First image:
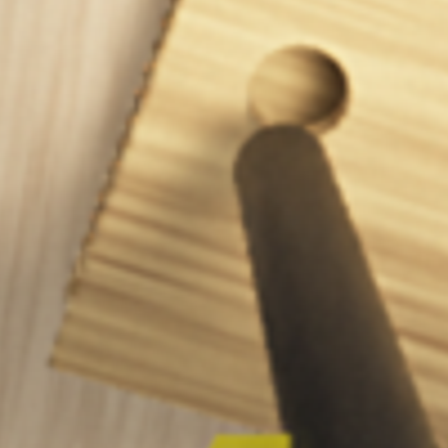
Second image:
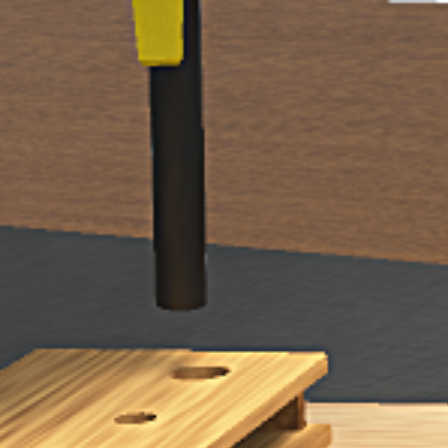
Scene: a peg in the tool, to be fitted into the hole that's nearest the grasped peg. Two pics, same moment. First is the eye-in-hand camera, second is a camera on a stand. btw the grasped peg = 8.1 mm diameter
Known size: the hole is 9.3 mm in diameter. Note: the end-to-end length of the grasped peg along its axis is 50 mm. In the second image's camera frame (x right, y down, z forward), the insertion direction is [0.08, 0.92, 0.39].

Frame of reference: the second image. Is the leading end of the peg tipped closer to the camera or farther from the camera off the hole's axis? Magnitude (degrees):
farther, 4.9°
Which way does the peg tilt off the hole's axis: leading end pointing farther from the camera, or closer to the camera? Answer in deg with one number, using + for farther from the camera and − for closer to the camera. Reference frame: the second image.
4.9
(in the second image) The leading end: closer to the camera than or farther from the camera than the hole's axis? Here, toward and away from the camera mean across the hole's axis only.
farther
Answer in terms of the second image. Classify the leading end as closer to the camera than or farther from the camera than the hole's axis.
farther
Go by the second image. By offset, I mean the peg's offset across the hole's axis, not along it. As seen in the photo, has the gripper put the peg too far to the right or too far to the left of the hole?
It has put it too far to the left.
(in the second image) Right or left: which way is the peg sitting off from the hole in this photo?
left
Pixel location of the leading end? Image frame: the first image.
(281, 169)
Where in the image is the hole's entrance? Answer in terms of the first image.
(299, 94)
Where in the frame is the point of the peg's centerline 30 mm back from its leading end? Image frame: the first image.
(336, 364)
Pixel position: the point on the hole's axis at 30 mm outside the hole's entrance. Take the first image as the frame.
(317, 268)
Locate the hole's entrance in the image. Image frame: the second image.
(200, 372)
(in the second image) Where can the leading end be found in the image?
(181, 302)
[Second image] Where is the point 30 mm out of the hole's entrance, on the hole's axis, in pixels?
(184, 180)
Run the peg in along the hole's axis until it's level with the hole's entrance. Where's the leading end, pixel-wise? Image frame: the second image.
(187, 370)
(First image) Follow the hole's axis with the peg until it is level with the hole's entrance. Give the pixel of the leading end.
(278, 116)
